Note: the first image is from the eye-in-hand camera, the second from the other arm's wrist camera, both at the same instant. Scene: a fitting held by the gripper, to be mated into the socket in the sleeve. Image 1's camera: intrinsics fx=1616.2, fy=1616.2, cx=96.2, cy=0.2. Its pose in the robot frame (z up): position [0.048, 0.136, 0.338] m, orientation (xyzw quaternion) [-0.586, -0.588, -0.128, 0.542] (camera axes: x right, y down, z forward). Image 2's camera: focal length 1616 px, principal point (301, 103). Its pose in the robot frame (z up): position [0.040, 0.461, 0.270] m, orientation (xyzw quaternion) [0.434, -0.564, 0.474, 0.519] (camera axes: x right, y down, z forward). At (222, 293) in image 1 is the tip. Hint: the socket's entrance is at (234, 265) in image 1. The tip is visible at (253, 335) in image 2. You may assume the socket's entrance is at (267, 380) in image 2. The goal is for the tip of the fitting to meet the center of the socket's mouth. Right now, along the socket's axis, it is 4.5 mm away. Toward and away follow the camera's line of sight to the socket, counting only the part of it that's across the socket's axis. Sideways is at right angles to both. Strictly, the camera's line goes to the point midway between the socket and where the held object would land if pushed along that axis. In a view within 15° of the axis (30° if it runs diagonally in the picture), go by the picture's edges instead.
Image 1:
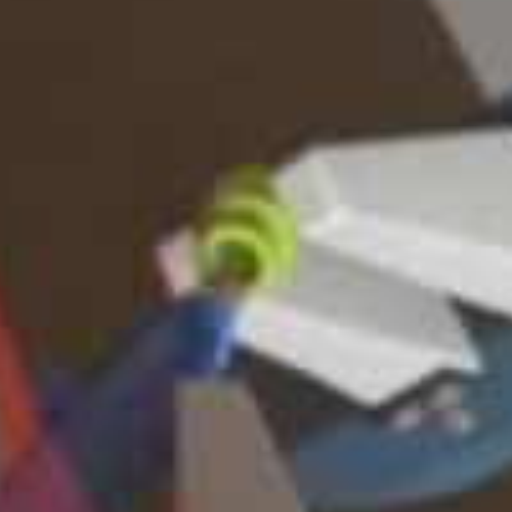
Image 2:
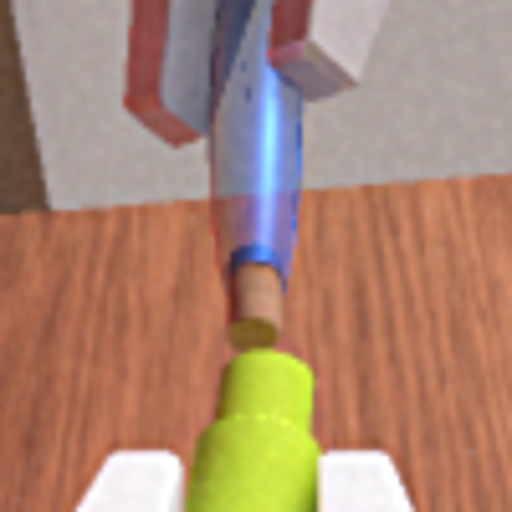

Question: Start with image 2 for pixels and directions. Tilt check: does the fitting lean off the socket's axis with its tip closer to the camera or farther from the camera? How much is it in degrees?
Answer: 4.2° closer
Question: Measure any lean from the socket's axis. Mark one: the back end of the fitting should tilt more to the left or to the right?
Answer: right
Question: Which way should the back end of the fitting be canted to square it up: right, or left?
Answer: It should be canted right.
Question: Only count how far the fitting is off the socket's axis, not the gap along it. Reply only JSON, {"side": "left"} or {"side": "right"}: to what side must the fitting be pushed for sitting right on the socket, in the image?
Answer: {"side": "right"}
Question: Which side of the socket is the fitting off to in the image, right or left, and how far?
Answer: Left, 2.0 mm
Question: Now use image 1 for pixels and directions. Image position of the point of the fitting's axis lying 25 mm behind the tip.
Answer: (162, 371)
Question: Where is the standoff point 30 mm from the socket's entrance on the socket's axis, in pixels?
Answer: (197, 354)
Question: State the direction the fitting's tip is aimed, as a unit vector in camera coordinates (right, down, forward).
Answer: [0.32, -0.15, 0.93]
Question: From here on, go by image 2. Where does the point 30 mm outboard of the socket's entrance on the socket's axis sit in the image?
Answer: (293, 169)
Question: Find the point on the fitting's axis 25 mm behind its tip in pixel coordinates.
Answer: (255, 172)
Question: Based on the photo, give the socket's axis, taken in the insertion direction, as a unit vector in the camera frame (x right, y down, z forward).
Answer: [-0.09, 0.68, -0.73]
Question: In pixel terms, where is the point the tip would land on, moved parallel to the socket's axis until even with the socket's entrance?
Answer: (248, 371)
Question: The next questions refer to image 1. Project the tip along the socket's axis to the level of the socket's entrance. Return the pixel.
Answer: (227, 281)
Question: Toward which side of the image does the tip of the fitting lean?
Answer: Right
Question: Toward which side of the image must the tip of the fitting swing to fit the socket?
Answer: Left
